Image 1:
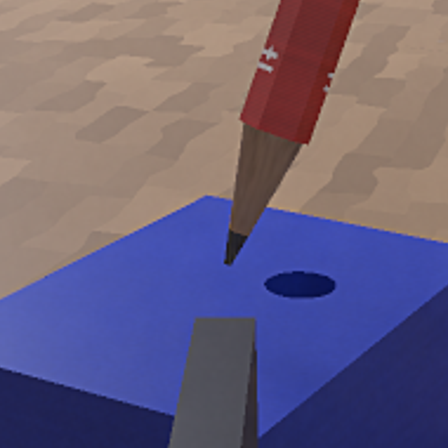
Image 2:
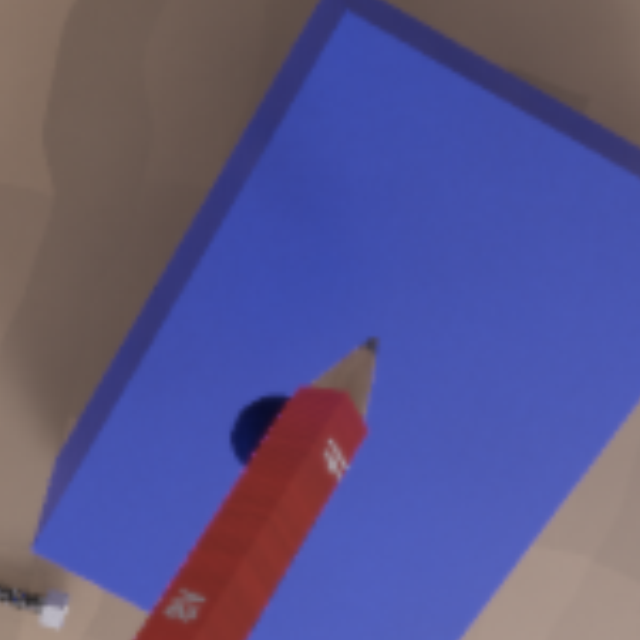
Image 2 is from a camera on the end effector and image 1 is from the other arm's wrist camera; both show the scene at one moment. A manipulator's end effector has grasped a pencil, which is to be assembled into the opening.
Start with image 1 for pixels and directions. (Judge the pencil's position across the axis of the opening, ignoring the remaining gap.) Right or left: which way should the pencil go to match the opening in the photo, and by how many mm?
Right, 9.4 mm
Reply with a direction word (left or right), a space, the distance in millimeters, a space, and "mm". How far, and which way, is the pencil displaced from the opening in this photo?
left 9.4 mm
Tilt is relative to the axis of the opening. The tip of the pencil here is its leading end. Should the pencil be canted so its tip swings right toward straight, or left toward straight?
Right
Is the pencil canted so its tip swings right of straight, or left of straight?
Left
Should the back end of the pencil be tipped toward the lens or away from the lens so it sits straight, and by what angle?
Toward the lens, 12°
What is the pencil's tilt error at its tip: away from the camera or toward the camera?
The tip is off by 12° toward the camera.
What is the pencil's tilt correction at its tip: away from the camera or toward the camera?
The tip needs 12° away from the camera.
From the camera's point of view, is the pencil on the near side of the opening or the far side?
The near side.
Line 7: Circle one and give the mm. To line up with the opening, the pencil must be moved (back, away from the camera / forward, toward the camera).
Back, away from the camera, 13.2 mm
